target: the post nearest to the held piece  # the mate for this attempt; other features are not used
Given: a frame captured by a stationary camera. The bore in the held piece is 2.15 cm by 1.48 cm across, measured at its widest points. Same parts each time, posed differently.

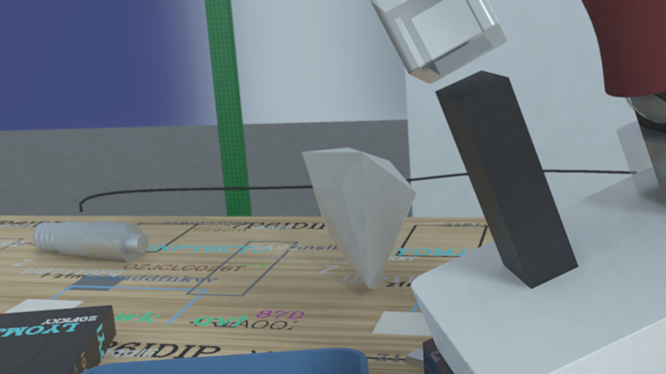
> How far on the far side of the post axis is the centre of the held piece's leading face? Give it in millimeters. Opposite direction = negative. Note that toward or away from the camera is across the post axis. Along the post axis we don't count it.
0
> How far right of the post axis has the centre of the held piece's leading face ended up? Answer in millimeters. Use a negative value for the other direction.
0
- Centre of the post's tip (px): [470, 84]
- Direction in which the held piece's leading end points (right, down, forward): [0.45, 0.89, -0.10]

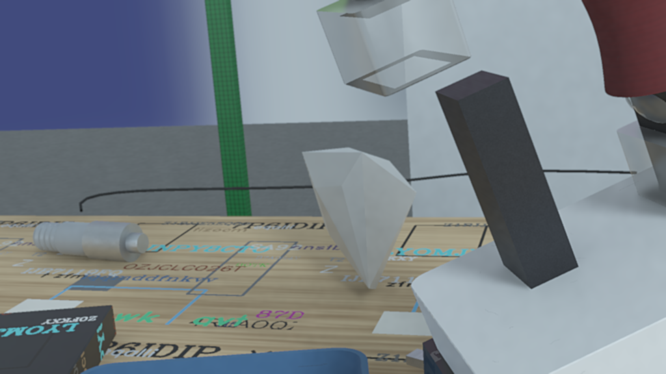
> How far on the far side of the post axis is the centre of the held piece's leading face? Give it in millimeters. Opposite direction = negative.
-3
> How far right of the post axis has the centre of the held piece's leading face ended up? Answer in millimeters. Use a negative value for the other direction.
-13
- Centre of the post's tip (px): [470, 84]
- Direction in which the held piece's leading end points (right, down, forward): [0.35, 0.88, 0.32]

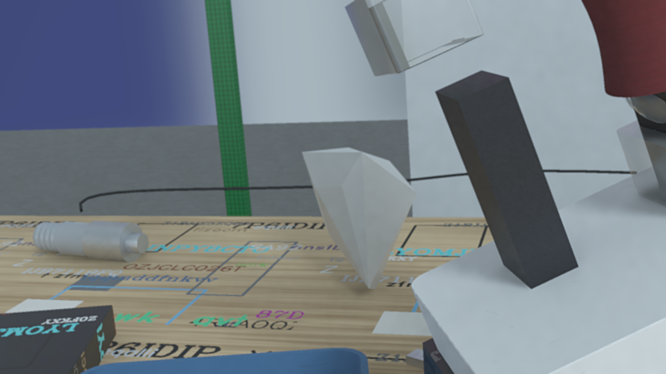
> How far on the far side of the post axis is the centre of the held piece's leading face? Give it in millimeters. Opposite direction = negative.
7
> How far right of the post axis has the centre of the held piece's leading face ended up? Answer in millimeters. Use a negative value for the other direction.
-7
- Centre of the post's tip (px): [470, 84]
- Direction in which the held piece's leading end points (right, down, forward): [0.41, 0.90, 0.16]

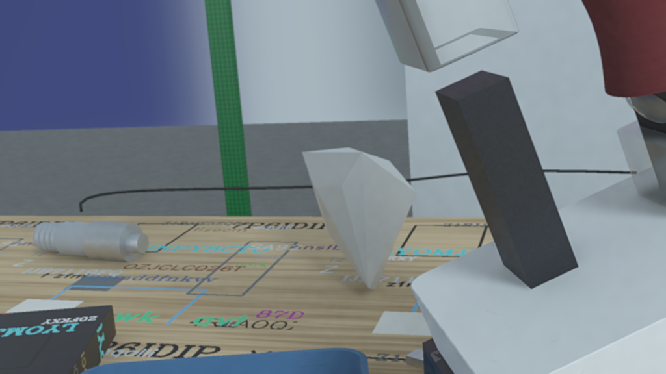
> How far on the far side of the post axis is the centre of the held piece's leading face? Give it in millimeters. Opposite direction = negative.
0
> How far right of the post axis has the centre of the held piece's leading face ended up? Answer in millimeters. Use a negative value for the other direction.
0
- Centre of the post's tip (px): [470, 84]
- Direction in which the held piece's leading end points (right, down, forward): [0.39, 0.88, 0.26]

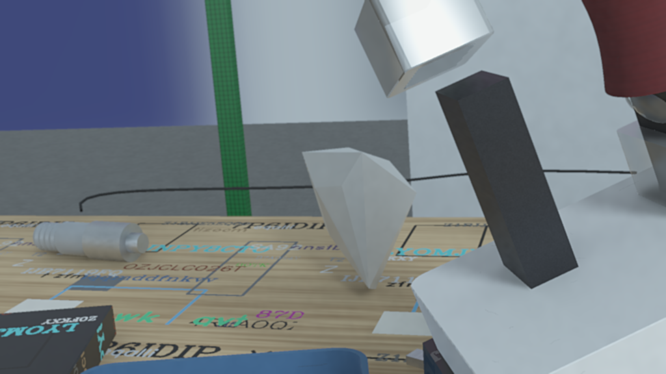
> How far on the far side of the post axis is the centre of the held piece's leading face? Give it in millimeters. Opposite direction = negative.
-1
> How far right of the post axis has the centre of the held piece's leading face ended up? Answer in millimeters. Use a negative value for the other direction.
-6
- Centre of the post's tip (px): [470, 84]
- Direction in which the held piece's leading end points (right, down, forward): [0.42, 0.90, -0.06]

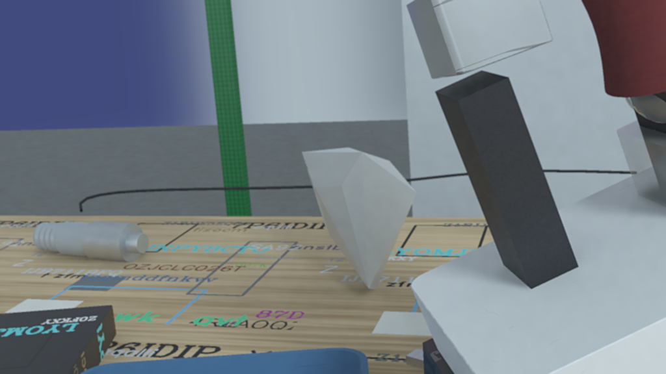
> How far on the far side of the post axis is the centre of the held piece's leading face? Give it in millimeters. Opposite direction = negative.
-1
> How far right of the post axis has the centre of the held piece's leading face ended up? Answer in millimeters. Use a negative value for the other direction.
6
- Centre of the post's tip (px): [470, 84]
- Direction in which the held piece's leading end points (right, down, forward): [0.34, 0.93, 0.13]

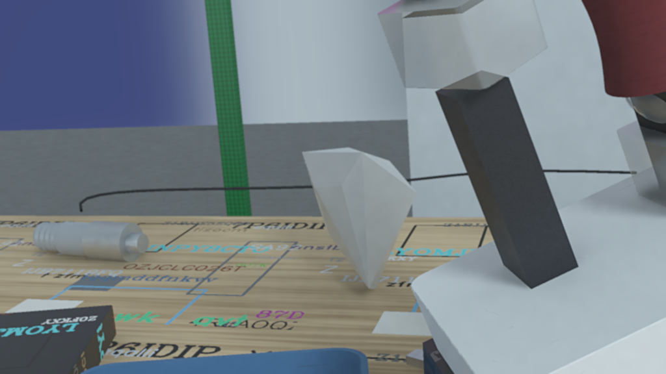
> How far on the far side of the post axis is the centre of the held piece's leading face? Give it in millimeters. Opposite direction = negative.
0
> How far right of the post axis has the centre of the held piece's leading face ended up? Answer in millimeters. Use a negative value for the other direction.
2
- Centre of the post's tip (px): [470, 84]
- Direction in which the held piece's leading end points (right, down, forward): [0.36, 0.86, 0.36]
